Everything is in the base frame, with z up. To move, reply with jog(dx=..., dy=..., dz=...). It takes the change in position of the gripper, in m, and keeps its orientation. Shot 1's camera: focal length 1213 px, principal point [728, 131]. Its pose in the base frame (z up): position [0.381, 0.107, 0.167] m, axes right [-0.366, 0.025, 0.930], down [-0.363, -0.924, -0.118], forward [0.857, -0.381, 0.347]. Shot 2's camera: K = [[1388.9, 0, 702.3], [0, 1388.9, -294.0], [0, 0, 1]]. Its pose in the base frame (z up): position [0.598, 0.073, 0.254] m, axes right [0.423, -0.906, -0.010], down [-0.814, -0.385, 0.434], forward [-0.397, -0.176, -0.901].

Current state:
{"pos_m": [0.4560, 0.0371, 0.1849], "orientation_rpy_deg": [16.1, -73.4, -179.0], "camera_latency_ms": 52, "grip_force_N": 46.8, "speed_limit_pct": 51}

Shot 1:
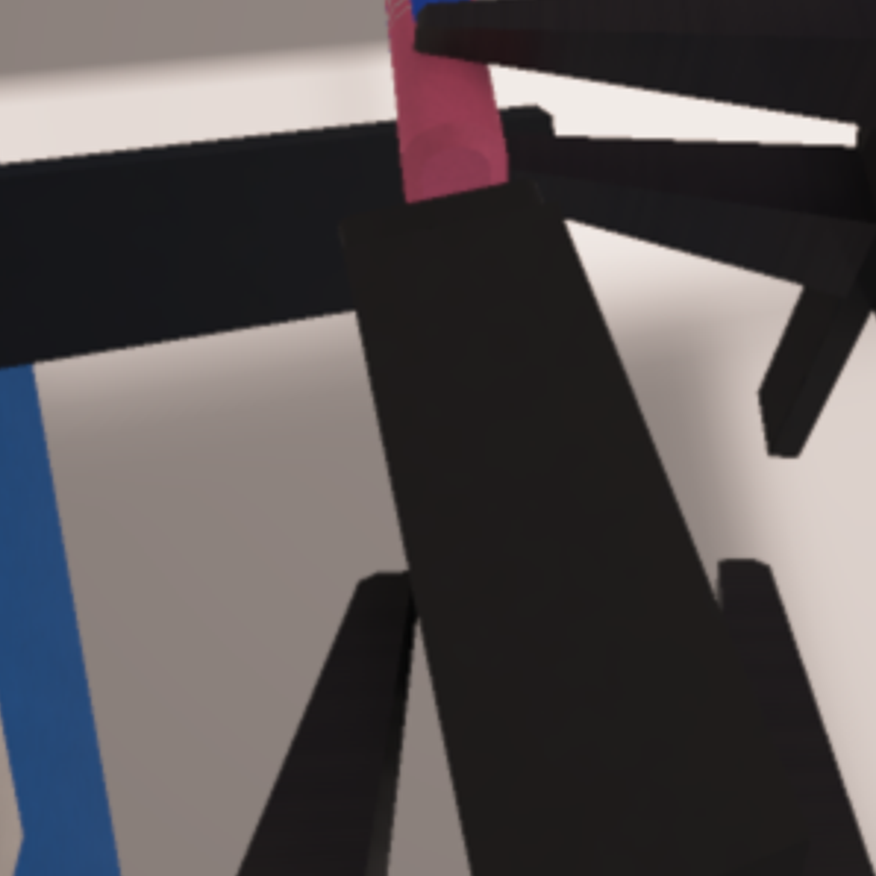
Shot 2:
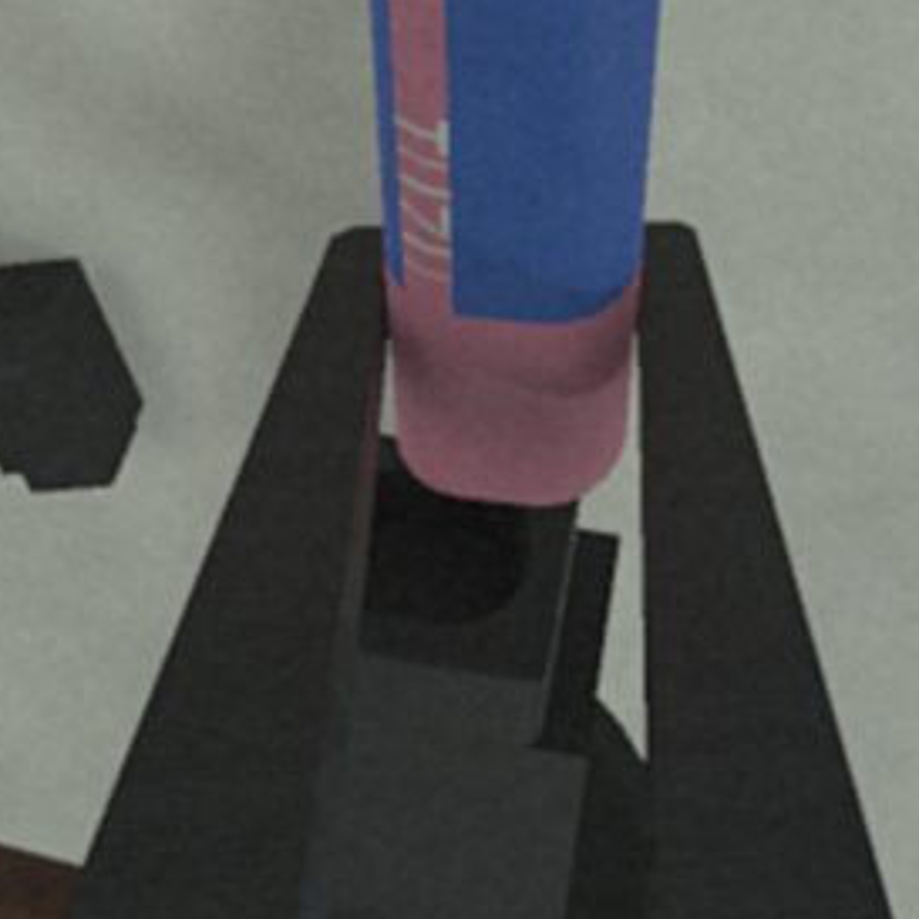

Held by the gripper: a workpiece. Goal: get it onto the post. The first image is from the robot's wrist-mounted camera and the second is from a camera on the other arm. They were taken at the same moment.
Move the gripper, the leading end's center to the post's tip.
jog(dx=0.0208, dy=0.0001, dz=0.0044)
